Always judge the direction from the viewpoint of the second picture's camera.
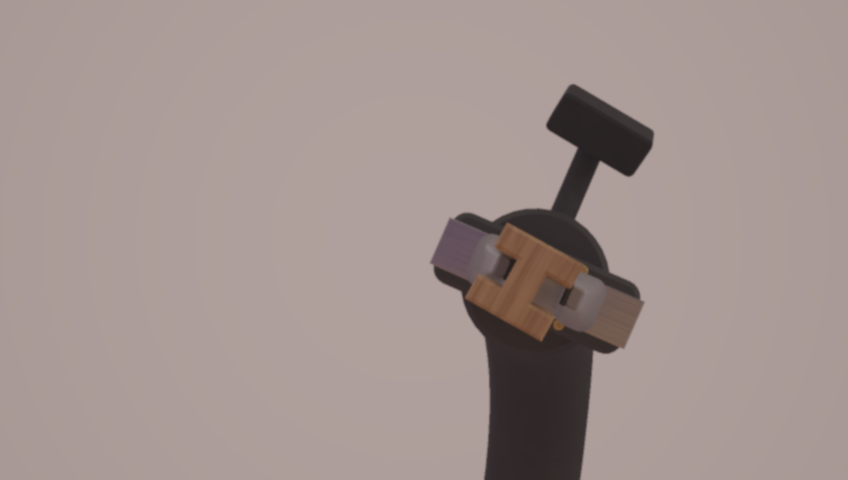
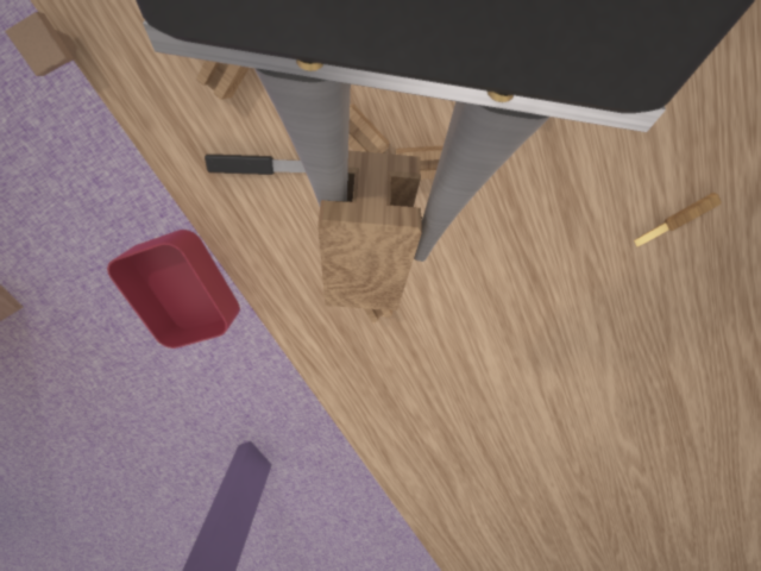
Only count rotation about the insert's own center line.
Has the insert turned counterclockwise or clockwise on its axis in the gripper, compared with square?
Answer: Counterclockwise

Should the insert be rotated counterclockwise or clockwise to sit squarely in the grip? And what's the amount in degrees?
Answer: Clockwise, 5°
